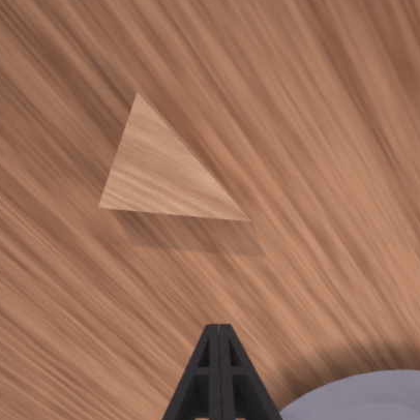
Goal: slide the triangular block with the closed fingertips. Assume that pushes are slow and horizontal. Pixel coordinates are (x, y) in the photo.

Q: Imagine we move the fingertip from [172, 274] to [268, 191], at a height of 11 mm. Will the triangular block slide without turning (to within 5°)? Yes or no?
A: No
